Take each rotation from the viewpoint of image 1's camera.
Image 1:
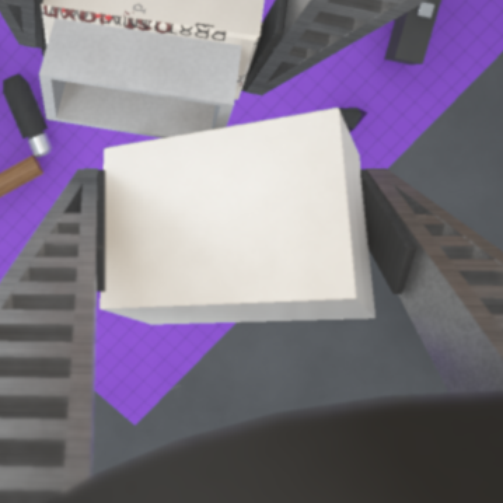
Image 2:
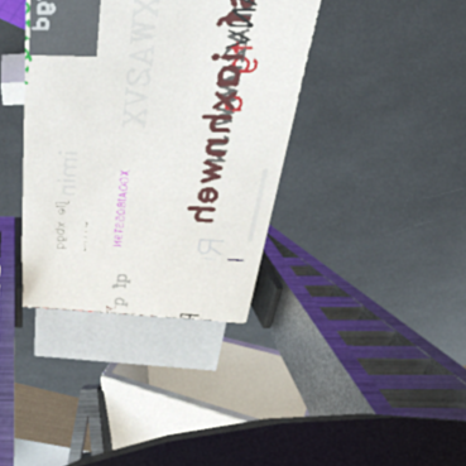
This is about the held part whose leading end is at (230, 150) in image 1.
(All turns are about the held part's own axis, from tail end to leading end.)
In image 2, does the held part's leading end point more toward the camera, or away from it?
toward
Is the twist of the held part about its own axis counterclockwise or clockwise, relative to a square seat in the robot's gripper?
counterclockwise
